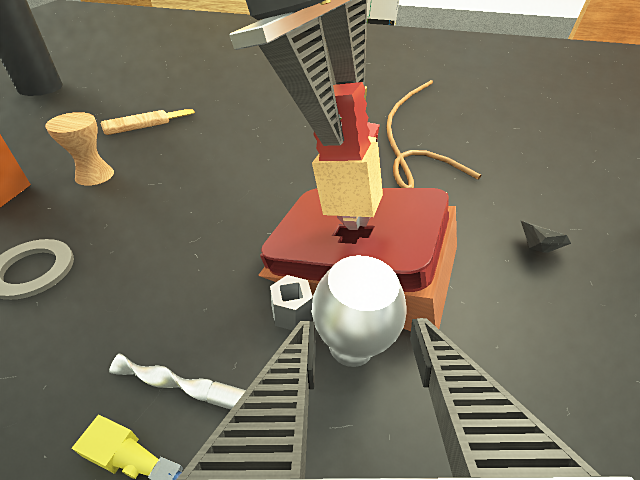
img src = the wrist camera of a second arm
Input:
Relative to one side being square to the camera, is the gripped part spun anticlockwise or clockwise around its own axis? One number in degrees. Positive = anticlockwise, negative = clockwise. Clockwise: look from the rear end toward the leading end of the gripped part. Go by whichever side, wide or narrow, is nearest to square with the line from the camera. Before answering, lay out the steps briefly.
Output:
Across its leading end, its midline runs from (345, 222) to (367, 223)
Square to the camera, that would run from (344, 225) to (367, 221)
So it's rolled about 20° clockwise
Final answer: -20
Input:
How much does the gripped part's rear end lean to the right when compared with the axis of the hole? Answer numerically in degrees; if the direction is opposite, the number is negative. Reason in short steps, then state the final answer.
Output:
Leading end at (356, 223)
50 mm back along its center line: (345, 156)
If it were straight, that would be at (341, 157)
The difference has a component of 4.8 px to the right
At about 1.65 px/mm, that's 4.8 / 1.65 = 2.9 mm
Its rear end leans asin(2.9 / 50) = 3° that way, so its leading end points to the left
Final answer: 3
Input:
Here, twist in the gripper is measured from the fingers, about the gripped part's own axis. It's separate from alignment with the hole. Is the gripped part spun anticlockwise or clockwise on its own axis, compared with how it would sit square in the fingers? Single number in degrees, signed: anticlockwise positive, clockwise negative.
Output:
7
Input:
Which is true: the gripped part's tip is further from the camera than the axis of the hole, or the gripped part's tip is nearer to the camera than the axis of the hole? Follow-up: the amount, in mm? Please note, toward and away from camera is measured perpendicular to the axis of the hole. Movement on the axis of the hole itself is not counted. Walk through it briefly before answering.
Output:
Leading end at (356, 223), hole at (353, 230)
Gap along the axis ≈ 4.8 mm
Pushed straight in, it lands at (357, 228)
Its miss has a component of 1.0 px further from the camera
Scale that way ≈ 0.83 px/mm
Offset = 1.0 / 0.83 = 1.2 mm
Final answer: 1.2 mm further
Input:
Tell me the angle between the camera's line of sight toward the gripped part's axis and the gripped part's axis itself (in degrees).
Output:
56
